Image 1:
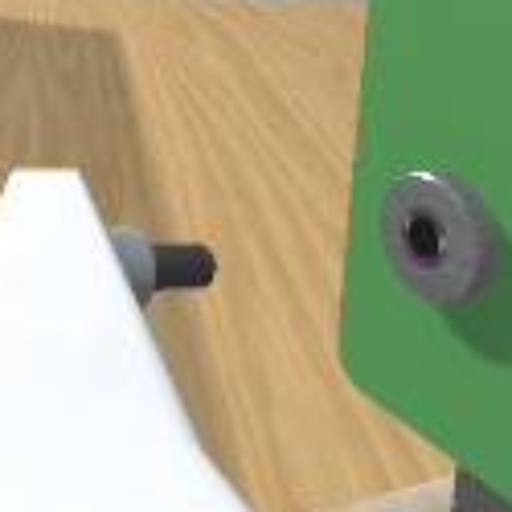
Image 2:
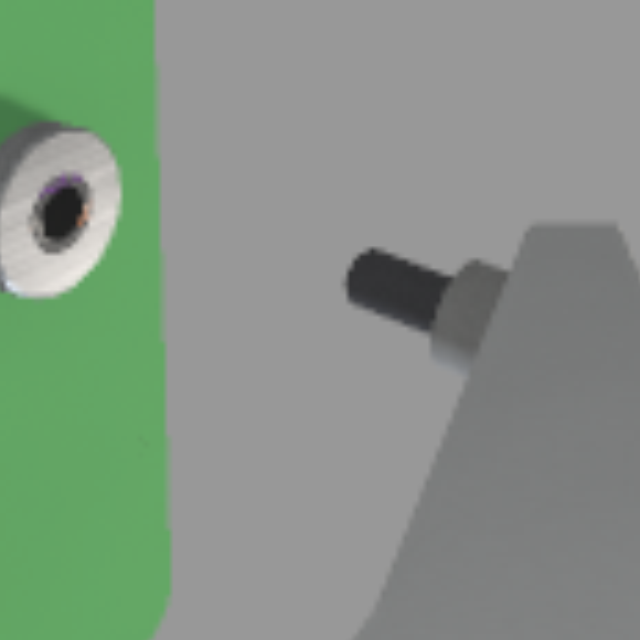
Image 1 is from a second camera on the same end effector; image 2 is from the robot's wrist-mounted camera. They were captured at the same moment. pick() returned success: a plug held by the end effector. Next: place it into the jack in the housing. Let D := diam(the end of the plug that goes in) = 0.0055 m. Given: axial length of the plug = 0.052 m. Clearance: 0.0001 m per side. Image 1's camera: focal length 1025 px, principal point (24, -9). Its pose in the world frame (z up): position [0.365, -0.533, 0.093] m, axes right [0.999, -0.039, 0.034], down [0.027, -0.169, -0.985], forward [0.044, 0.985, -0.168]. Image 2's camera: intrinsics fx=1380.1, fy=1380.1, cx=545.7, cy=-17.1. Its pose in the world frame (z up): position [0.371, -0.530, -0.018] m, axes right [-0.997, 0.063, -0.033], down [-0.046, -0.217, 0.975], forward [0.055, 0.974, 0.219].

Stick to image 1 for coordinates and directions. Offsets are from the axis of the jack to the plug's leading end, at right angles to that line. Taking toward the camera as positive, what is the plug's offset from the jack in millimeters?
-2.4 mm
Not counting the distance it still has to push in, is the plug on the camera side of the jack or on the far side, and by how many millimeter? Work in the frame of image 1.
On the far side, 2.4 mm.
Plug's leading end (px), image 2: (357, 273)
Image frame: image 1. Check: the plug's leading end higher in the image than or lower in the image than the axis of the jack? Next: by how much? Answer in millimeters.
Higher, 1.4 mm
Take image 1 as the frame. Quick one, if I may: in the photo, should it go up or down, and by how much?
Down, 1.4 mm
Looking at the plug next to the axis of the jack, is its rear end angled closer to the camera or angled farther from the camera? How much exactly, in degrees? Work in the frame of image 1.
Closer, 4°
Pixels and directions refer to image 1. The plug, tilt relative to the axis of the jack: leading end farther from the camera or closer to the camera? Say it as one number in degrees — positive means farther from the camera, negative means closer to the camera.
4
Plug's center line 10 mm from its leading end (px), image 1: (140, 267)
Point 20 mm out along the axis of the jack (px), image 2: (219, 253)
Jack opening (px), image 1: (424, 237)
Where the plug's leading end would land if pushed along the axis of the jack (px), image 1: (409, 230)
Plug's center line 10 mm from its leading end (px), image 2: (449, 309)
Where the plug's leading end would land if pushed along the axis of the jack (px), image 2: (81, 204)
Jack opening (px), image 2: (62, 213)
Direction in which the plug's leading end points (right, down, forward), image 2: [-0.89, -0.25, 0.38]
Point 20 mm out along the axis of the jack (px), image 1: (308, 258)
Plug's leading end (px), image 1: (207, 265)
